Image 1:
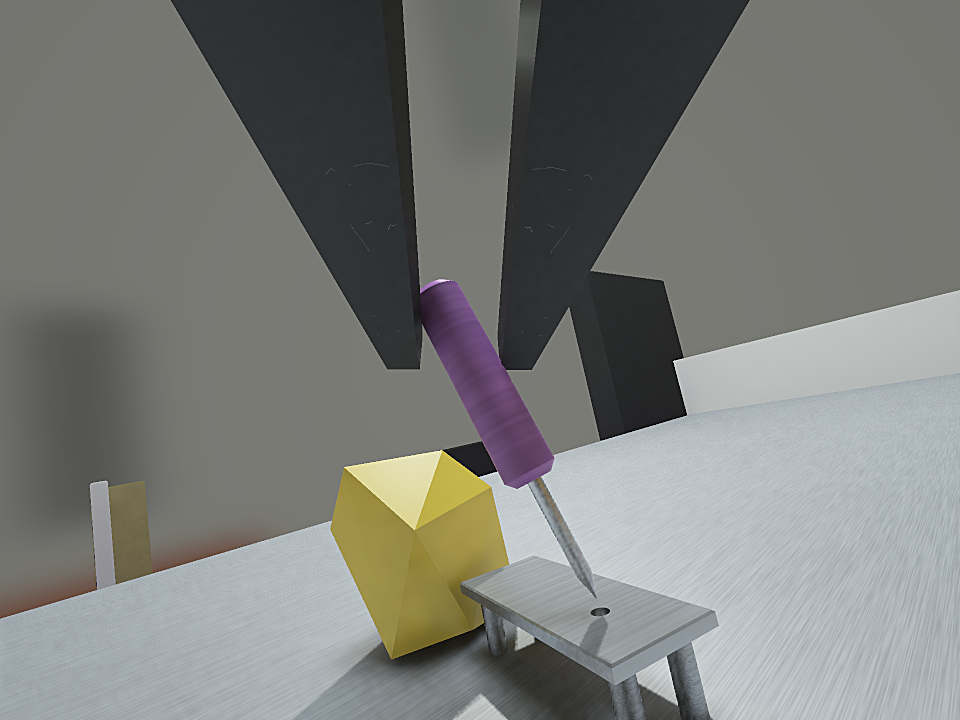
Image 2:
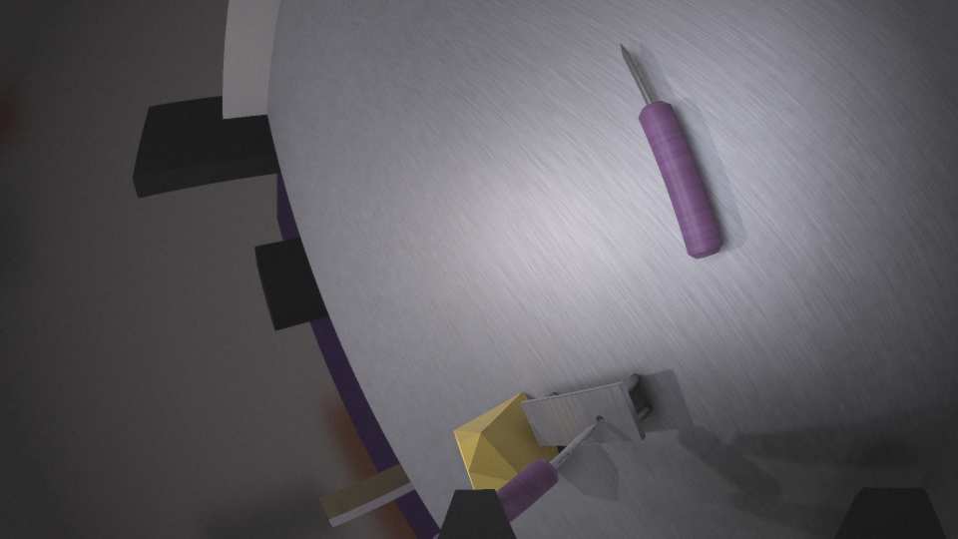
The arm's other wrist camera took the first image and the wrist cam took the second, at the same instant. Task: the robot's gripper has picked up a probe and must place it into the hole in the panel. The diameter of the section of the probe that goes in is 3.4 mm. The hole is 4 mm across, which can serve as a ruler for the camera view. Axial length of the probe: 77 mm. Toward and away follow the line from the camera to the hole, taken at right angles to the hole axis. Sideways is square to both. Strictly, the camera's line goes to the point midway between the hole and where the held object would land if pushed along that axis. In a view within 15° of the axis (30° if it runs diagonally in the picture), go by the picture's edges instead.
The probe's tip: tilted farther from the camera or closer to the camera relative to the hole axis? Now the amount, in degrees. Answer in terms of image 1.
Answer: closer, 5°
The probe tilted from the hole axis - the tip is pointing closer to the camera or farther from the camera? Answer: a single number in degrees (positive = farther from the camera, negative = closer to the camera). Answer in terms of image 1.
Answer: -5
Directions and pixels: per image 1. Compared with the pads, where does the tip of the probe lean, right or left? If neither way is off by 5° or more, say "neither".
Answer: right
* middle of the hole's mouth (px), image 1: [600, 611]
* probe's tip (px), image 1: [597, 597]
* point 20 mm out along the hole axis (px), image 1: [577, 510]
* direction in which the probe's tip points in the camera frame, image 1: [0.46, 0.85, -0.26]
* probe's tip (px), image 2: [596, 423]
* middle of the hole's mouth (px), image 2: [600, 419]
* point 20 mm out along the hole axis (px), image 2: [569, 445]
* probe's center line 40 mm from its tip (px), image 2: [521, 491]
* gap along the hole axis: 3 mm
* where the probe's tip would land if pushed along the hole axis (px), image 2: [600, 420]
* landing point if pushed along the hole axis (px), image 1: [600, 612]
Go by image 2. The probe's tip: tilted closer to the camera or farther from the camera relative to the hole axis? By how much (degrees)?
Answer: closer, 18°
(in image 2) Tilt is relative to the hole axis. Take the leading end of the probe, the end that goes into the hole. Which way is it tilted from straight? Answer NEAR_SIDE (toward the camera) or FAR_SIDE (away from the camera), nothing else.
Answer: NEAR_SIDE
